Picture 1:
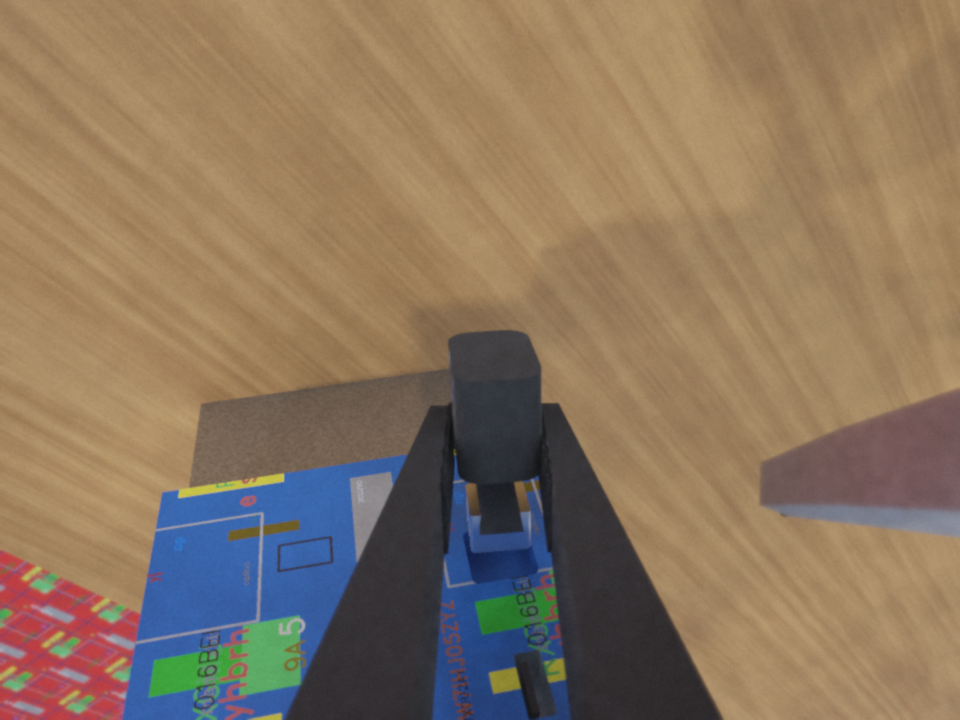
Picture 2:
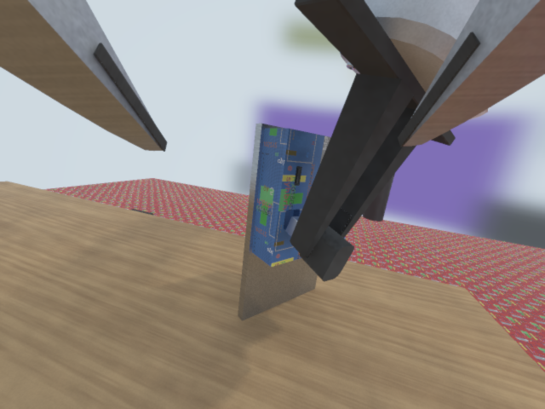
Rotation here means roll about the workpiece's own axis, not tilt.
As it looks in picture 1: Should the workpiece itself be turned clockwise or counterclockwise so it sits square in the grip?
clockwise

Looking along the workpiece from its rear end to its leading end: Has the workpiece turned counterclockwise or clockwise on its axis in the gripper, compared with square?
counterclockwise

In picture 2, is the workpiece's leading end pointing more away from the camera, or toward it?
away

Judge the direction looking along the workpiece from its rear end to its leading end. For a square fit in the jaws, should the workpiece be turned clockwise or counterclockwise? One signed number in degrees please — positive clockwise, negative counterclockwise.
6

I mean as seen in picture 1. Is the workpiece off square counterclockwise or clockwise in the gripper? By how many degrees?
6° counterclockwise
